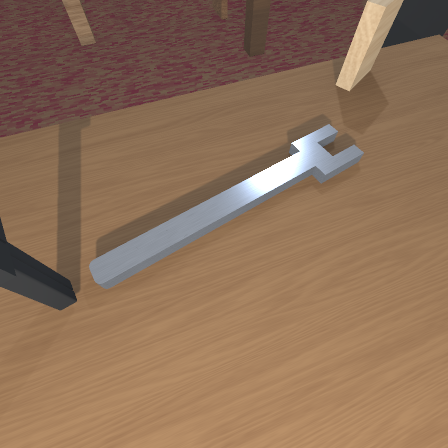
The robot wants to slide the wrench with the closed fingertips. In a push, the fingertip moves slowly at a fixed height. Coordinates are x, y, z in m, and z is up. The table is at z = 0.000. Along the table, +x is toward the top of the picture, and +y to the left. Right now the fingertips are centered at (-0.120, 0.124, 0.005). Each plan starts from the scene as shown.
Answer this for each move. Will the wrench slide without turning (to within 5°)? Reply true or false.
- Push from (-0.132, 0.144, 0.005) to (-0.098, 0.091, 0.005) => true
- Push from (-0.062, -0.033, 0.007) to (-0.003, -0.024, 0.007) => true
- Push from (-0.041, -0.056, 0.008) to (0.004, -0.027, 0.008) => false
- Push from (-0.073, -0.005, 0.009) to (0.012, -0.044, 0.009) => true
